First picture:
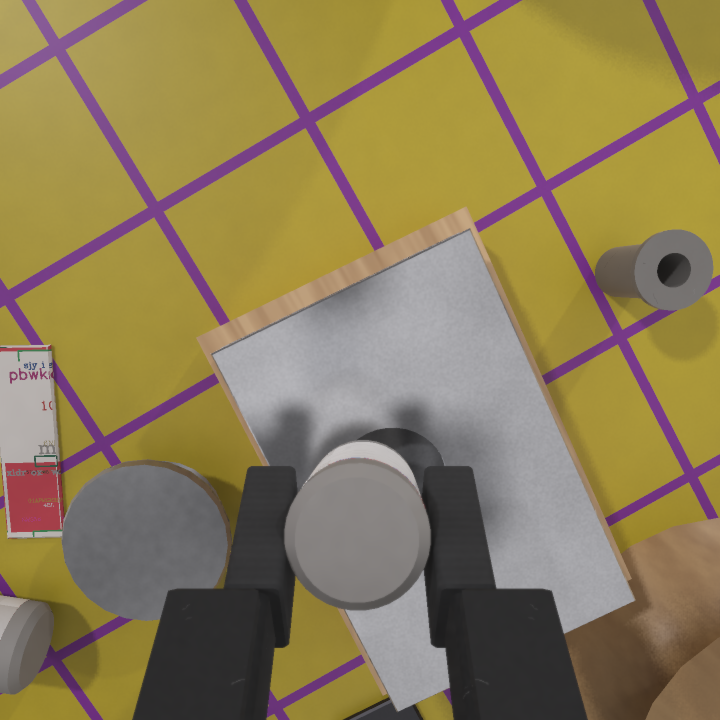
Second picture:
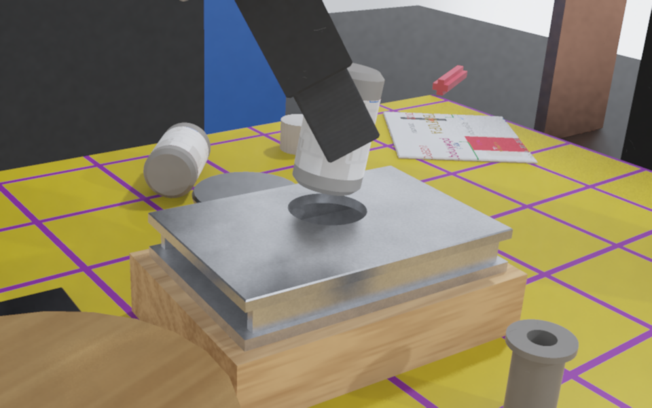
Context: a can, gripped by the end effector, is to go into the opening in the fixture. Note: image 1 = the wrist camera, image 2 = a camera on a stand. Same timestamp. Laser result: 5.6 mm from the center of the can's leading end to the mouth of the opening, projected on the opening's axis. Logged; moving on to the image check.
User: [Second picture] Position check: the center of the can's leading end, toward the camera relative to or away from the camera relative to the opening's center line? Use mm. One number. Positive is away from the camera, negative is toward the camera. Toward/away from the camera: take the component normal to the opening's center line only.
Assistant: 7

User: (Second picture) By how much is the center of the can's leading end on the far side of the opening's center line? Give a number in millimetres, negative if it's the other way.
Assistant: 7

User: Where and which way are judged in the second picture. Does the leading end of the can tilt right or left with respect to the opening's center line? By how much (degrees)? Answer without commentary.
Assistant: Left, 8°

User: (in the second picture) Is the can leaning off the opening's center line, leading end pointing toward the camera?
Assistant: Yes

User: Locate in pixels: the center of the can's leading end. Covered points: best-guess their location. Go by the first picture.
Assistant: [363, 491]

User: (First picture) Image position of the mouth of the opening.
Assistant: [391, 483]

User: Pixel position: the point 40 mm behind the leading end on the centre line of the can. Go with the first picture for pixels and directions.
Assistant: [357, 537]

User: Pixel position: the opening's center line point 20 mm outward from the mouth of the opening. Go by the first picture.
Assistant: [400, 515]

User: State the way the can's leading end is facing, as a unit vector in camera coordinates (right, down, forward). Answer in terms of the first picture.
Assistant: [0.03, 0.03, 1.00]

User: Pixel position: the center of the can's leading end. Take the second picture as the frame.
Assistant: [325, 185]

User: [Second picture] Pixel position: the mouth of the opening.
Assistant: [327, 208]

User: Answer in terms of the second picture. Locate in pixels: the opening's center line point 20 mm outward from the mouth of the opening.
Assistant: [330, 153]

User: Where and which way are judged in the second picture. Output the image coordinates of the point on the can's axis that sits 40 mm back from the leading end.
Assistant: [349, 71]

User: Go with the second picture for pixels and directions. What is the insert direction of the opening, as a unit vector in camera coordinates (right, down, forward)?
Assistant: [-0.05, 0.92, 0.39]

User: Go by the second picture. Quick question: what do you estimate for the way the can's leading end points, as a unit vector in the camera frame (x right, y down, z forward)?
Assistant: [-0.20, 0.93, 0.30]

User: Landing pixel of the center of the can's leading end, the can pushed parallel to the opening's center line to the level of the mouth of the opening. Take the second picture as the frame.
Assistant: [324, 200]

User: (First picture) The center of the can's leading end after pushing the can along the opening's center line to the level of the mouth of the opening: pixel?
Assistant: [362, 483]

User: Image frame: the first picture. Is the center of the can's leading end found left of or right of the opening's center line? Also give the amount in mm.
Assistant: Left, 7 mm

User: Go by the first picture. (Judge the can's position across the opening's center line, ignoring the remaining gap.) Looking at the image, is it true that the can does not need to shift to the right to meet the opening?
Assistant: No

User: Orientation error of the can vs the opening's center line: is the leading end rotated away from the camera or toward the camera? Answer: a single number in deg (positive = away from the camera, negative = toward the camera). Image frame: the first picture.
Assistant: 10
